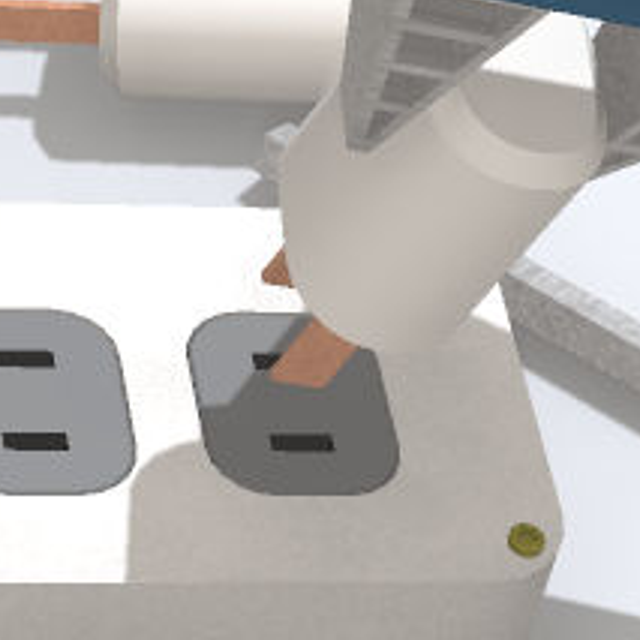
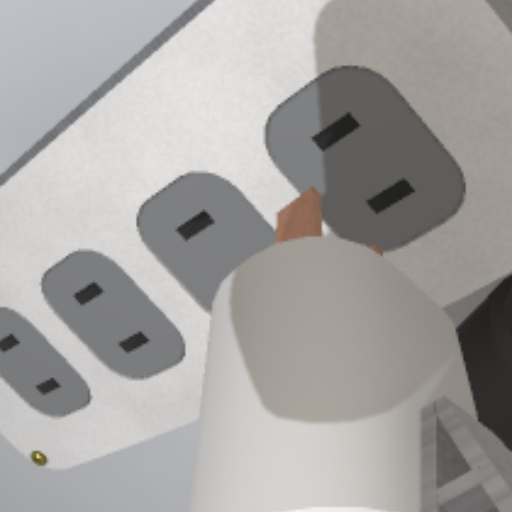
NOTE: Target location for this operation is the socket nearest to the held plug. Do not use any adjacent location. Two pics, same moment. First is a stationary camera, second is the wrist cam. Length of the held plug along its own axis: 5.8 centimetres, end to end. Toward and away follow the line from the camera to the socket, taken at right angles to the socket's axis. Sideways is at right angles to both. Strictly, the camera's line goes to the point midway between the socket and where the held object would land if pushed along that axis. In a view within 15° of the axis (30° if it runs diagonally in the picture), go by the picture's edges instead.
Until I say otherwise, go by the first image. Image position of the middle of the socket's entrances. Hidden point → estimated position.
[292, 402]
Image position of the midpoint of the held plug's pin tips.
[290, 331]
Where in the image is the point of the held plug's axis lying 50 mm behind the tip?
[489, 93]
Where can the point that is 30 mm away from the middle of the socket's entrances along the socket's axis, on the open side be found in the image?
[346, 215]
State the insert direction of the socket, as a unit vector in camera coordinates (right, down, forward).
[-0.23, 0.81, 0.54]
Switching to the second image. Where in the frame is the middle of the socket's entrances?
[363, 164]
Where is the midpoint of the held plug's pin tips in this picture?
[329, 230]
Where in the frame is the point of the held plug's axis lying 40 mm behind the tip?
[347, 466]
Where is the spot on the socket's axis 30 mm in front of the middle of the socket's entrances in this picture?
[303, 285]
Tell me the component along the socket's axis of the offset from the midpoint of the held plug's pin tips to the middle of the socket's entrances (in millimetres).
13 mm
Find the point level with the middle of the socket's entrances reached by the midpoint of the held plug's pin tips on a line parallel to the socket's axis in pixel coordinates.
[353, 183]
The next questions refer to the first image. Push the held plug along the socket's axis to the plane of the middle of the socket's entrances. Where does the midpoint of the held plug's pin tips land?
[267, 411]
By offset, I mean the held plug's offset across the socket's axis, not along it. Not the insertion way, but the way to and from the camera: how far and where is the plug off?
3 mm too close to the camera
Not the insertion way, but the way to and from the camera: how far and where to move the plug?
3 mm farther from the camera
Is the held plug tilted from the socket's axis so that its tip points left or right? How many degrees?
Left, 15.8 degrees
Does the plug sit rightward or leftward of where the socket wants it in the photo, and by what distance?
Leftward, 3 mm
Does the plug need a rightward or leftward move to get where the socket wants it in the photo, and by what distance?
Rightward, 3 mm
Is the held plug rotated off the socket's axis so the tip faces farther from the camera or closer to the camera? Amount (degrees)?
Farther, 8.2 degrees
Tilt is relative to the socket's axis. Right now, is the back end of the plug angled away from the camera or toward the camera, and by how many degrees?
Toward the camera, 8.2 degrees
